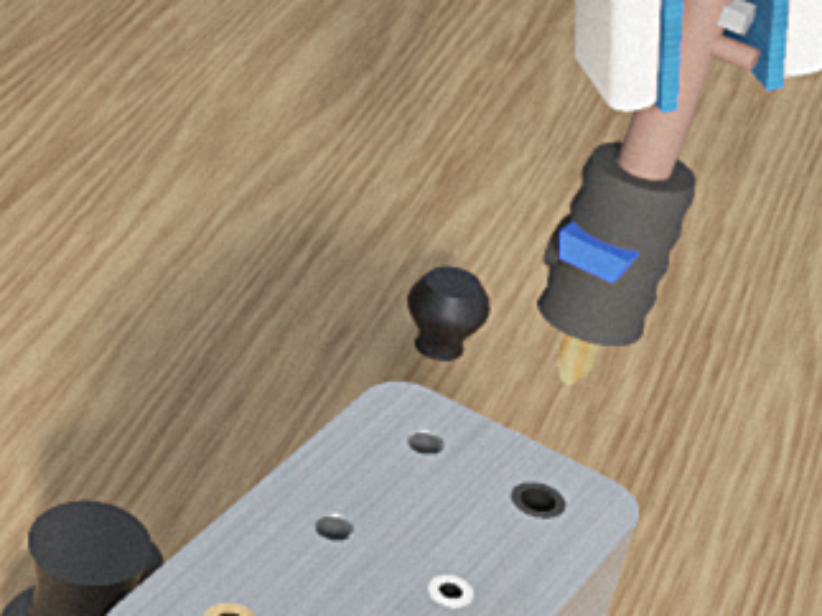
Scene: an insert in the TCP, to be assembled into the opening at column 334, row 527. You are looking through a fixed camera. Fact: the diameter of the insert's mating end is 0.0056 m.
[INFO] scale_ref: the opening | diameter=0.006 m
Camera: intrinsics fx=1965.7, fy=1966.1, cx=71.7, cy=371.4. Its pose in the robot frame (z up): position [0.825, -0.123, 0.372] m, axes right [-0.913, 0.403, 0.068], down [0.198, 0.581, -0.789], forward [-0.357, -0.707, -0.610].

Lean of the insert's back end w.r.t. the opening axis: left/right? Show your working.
Tip at (567, 380)
50 mm back along its center line: (672, 86)
If it were straight, that would be at (648, 95)
The difference has a component of 23.3 px right
At about 7.43 px/mm, that's 23.3 / 7.43 = 3.1 mm
Its back end leans asin(3.1 / 50) = 4° that way, so its tip points left
=> right
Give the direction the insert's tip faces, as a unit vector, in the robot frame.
[0.11, 0.03, -0.99]
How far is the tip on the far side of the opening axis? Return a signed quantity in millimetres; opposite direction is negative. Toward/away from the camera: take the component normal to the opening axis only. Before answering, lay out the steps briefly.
Tip at (567, 380), opening at (334, 527)
Gap along the axis ≈ 28.8 mm
Pushed straight in, it lands at (528, 519)
Its miss has a component of 54.2 px farther from the camera
Scale that way ≈ 4.01 px/mm
Offset = 54.2 / 4.01 = 13.5 mm
=> 13.5
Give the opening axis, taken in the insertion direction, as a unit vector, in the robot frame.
[0.00, 0.00, -1.00]
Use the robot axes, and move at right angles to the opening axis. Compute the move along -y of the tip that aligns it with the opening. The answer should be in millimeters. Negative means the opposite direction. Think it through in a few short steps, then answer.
Move right ≈ -29.6 mm, along [-0.76, 0.65, 0.00]
Move farther from the camera ≈ -13.5 mm, along [-0.65, -0.76, 0.00]
y: -29.6 × 0.65 + -13.5 × -0.76 = -9.0 mm
=> 9.0
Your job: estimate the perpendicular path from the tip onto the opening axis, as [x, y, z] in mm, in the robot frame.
[31.3, -9.2, 0.0]
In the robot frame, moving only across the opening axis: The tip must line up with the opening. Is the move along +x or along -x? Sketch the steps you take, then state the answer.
Move right ≈ -29.6 mm, along [-0.76, 0.65, 0.00]
Move farther from the camera ≈ -13.5 mm, along [-0.65, -0.76, 0.00]
x: -29.6 × -0.76 + -13.5 × -0.65 = 31.3 mm
=> +x
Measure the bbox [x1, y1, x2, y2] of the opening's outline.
[315, 514, 352, 540]
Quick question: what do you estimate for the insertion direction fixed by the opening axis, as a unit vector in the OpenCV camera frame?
[-0.07, 0.79, 0.61]
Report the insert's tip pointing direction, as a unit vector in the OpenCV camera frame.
[-0.15, 0.82, 0.55]
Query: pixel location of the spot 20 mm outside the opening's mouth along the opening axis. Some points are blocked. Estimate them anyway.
(353, 430)
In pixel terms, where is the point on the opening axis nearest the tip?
(362, 386)
